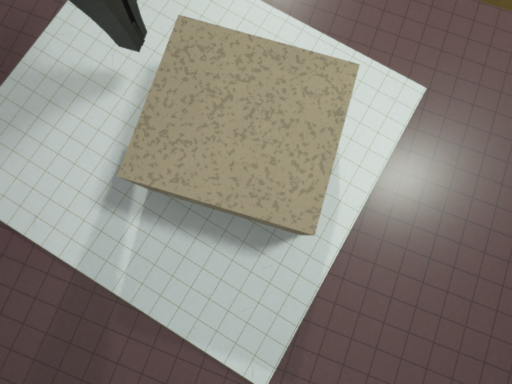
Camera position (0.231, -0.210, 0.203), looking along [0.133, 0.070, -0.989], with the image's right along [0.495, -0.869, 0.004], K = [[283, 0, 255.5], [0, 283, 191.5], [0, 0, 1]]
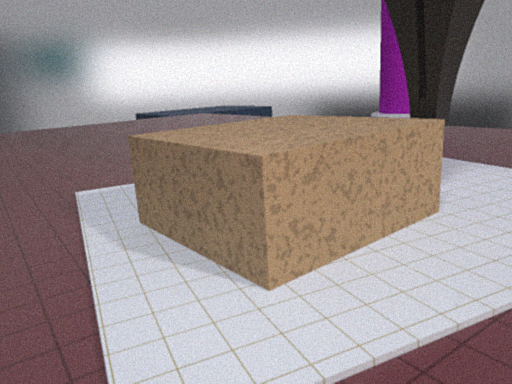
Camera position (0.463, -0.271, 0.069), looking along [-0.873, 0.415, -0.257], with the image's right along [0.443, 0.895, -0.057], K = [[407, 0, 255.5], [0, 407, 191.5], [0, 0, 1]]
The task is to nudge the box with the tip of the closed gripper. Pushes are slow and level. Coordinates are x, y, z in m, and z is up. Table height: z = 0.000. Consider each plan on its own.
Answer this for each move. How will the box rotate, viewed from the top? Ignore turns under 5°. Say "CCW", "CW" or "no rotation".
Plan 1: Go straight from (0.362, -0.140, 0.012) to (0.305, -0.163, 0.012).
no rotation
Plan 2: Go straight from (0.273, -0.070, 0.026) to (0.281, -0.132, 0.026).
no rotation
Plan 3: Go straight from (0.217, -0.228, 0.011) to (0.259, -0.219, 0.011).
CCW
